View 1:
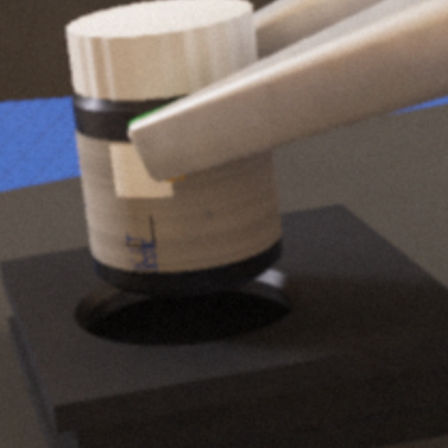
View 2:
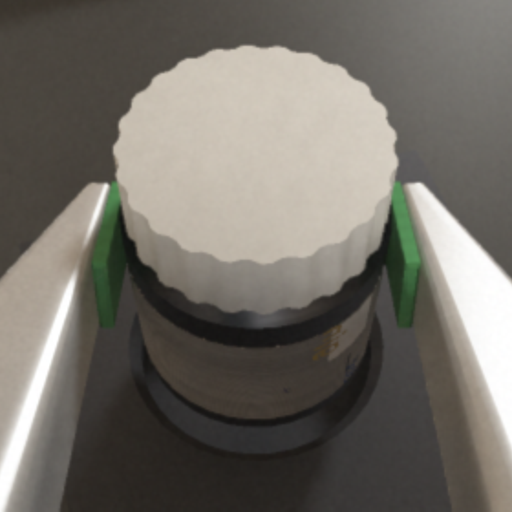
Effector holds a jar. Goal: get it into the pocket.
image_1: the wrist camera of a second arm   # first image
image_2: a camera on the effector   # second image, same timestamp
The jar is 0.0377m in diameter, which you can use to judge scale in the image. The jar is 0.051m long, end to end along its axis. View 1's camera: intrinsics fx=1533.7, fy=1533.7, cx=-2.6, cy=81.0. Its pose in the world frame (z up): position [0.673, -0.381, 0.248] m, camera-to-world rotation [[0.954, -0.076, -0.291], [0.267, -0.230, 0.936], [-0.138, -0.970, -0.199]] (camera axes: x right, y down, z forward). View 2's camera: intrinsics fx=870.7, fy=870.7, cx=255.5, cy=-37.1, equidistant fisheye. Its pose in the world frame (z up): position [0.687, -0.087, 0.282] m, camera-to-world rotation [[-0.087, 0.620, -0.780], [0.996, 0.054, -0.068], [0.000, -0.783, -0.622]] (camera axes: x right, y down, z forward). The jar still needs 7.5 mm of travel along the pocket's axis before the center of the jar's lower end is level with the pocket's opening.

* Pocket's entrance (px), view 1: (186, 302)
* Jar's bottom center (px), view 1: (189, 266)
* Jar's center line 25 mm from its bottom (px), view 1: (174, 145)
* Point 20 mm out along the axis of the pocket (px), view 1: (175, 207)
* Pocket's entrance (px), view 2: (256, 343)
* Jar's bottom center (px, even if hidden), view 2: (256, 331)
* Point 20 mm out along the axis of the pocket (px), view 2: (256, 288)
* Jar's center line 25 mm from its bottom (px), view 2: (256, 254)
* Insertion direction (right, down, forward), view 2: [0.00, 0.78, 0.62]
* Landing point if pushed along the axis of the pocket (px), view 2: (256, 350)
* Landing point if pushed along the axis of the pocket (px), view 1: (193, 301)
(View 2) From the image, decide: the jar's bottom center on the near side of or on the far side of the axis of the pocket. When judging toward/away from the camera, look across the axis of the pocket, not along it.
Near side
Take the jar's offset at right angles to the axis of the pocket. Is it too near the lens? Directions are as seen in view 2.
Yes
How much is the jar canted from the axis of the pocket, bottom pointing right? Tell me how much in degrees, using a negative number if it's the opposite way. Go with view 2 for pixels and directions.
0.1
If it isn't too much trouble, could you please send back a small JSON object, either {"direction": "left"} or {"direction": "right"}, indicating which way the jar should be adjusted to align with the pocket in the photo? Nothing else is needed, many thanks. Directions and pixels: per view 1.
{"direction": "left"}
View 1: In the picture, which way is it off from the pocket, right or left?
right
